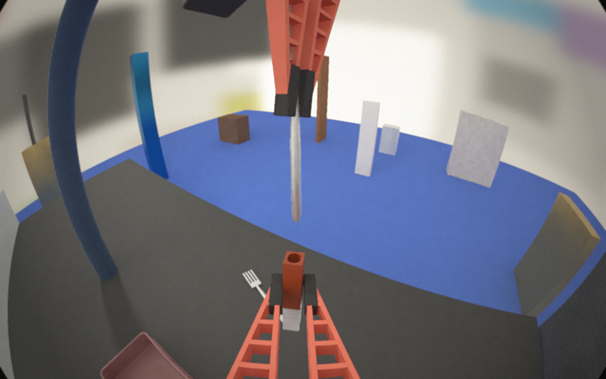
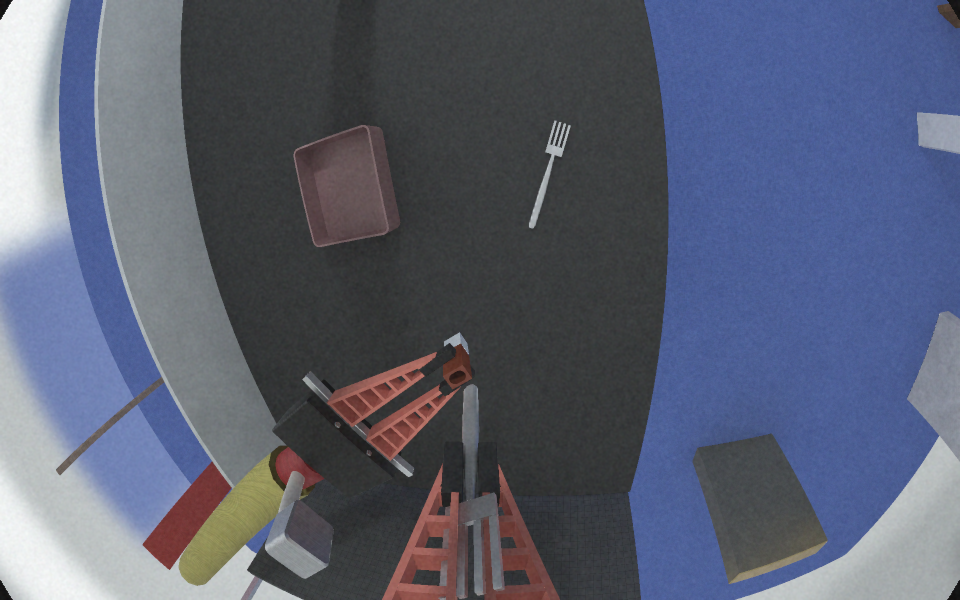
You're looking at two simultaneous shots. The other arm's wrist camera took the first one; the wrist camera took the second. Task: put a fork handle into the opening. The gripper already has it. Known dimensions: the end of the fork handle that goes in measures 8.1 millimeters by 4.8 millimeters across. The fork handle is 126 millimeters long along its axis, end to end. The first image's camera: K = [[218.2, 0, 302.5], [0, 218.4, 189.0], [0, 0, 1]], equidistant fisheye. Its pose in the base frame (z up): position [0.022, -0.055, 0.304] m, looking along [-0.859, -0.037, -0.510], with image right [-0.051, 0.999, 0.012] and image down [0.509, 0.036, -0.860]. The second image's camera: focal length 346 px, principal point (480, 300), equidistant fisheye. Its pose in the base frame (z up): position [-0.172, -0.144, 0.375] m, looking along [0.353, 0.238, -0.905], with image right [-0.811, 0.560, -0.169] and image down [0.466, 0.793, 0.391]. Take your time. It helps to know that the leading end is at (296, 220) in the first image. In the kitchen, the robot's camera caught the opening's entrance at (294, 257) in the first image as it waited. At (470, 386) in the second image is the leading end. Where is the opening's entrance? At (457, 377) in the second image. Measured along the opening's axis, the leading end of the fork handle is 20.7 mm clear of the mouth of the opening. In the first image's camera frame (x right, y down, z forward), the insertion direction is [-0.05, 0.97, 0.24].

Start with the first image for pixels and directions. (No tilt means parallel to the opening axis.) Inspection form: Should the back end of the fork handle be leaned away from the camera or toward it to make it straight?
The back end should be leaned 2° away from the camera.

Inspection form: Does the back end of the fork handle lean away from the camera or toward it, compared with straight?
The back end leans 2° toward the camera.

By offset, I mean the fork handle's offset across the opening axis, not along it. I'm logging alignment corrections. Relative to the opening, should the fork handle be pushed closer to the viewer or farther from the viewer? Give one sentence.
It should be pushed closer to the viewer.

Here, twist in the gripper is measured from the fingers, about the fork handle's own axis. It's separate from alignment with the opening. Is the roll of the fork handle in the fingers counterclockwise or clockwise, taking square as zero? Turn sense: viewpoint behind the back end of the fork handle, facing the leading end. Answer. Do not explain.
counterclockwise

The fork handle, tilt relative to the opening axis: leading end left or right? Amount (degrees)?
right, 3 deg

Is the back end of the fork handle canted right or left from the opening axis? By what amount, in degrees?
left, 3 deg
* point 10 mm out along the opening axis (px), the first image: (294, 243)
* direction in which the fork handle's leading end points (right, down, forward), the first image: [0.01, 0.96, 0.27]
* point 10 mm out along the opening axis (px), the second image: (457, 385)
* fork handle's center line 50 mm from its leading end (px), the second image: (470, 439)
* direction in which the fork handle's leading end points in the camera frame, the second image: [-0.02, -0.23, 0.97]
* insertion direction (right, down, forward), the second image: [-0.08, -0.25, 0.96]
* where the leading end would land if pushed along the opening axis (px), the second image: (468, 370)
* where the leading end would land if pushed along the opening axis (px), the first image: (295, 251)
